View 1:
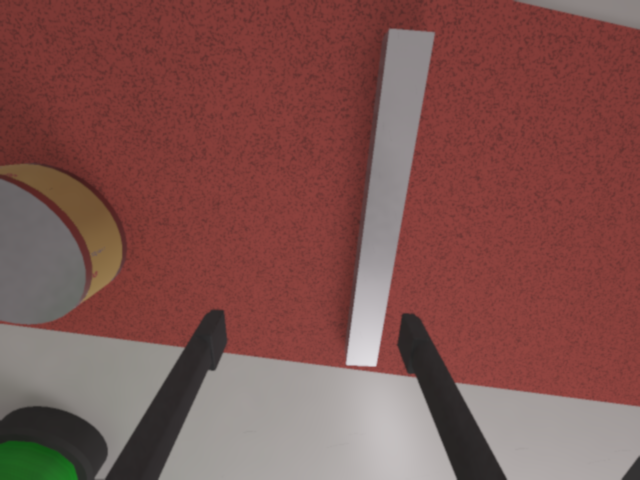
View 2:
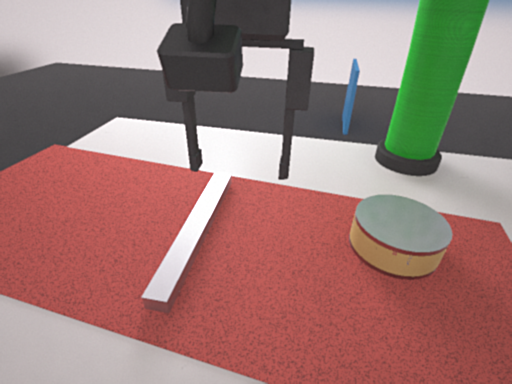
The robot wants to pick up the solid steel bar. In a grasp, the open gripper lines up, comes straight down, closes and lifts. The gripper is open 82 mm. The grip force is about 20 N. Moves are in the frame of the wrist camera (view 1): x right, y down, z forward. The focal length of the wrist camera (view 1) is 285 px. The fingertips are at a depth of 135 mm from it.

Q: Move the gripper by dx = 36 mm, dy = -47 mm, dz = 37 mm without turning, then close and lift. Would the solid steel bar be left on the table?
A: No.

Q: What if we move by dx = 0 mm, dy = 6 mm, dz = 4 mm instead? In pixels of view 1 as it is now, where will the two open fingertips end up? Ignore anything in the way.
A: [229, 336] and [396, 339]
